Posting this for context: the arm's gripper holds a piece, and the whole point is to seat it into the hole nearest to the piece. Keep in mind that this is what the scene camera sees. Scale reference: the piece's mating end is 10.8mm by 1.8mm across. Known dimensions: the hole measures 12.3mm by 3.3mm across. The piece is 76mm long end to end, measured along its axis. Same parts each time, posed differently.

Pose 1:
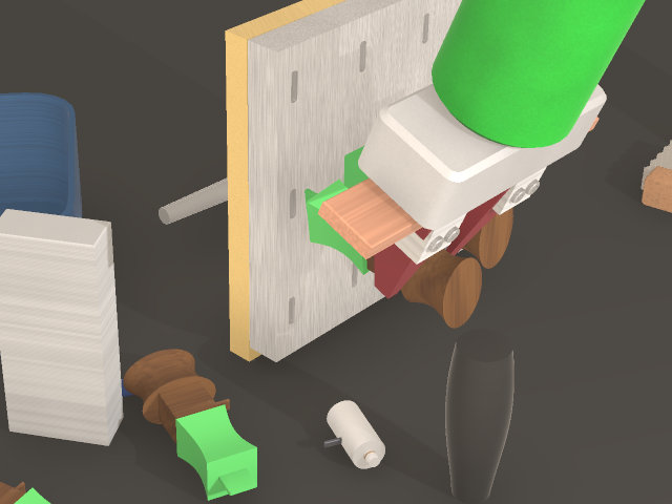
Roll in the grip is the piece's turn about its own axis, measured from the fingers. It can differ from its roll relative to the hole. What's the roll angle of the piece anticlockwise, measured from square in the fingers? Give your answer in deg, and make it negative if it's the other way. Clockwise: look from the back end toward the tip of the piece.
11
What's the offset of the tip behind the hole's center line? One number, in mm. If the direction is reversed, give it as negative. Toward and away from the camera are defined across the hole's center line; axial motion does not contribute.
-2.6
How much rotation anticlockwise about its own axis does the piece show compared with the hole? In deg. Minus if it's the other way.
11
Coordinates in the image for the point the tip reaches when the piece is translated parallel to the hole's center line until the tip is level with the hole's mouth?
(293, 193)
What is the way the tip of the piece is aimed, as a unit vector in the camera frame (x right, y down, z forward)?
[-0.71, -0.44, 0.56]

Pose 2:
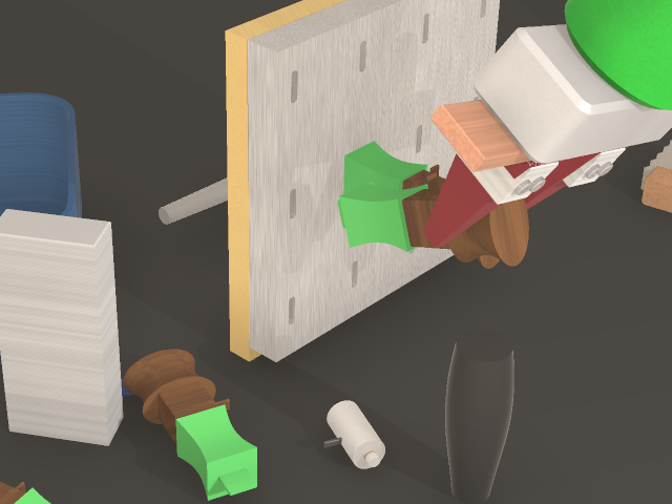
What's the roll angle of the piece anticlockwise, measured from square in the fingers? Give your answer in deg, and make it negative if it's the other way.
11
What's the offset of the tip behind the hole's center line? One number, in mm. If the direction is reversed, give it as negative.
-3.5
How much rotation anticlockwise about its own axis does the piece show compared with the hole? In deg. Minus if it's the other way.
-3
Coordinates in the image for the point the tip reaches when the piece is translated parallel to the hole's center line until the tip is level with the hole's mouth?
(293, 190)
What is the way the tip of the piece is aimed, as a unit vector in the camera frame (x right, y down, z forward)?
[-0.72, -0.05, 0.69]

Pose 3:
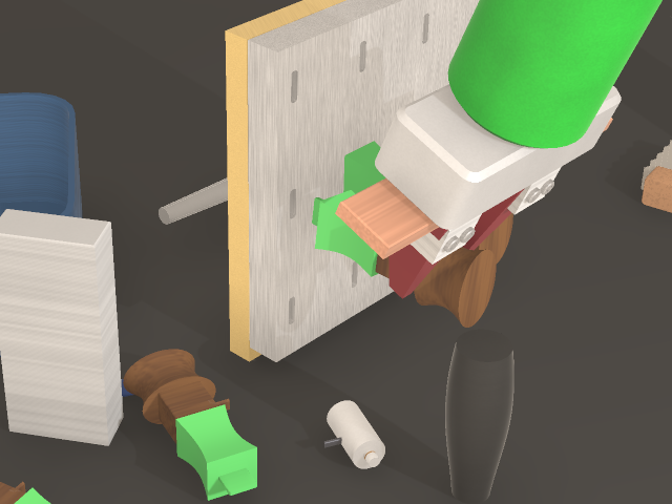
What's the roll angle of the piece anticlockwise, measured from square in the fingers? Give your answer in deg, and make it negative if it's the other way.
-7
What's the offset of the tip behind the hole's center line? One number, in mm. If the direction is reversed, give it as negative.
1.8
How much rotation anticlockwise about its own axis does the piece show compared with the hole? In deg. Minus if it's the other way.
-7
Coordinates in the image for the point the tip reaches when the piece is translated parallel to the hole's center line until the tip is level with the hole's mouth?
(297, 201)
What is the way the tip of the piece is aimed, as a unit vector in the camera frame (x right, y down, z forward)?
[-0.74, -0.37, 0.56]
